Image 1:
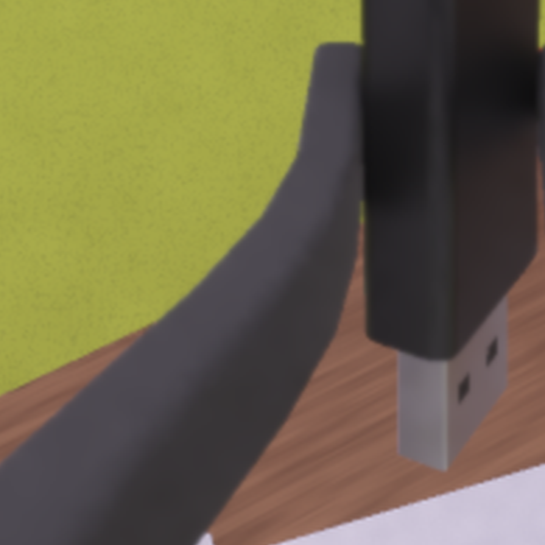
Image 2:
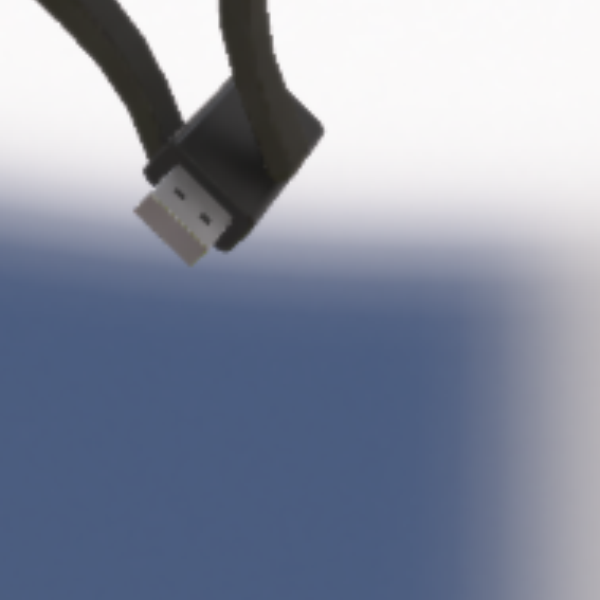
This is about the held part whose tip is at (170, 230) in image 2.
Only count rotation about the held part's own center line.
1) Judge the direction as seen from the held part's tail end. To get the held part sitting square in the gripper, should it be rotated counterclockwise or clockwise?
Counterclockwise

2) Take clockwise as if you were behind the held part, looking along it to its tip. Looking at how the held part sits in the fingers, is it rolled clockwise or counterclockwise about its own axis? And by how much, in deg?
27° clockwise
